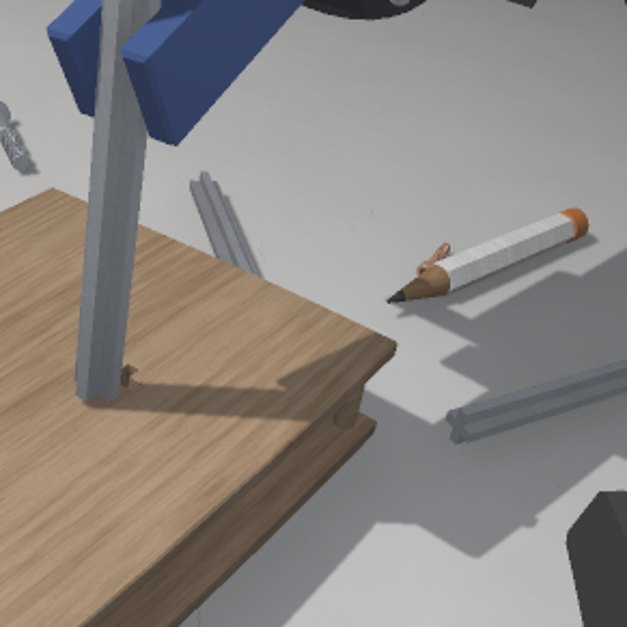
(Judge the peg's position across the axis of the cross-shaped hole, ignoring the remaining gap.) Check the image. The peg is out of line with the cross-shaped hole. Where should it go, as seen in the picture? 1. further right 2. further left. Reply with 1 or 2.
1
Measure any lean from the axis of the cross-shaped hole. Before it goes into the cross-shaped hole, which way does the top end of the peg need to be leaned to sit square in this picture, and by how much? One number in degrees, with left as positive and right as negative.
3°
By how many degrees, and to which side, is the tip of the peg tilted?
3° to the left
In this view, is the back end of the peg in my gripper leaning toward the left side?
No
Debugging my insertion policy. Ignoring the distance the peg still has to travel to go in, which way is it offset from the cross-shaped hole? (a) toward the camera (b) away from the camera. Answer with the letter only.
a
